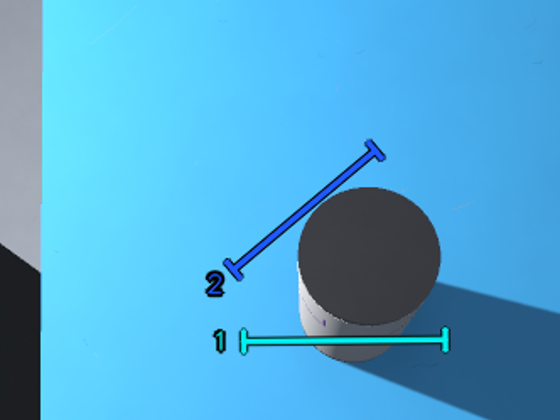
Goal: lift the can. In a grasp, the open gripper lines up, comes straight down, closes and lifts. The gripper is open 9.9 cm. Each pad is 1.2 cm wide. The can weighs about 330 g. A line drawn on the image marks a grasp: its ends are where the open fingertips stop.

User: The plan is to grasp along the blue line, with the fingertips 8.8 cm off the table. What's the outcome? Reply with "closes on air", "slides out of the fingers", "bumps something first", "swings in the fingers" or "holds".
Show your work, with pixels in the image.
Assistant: Open fingertips: (233, 269) and (375, 150)
Way in: clear.
Between the pads: nothing. They close 0.7 cm to the side of it.
Answer: closes on air
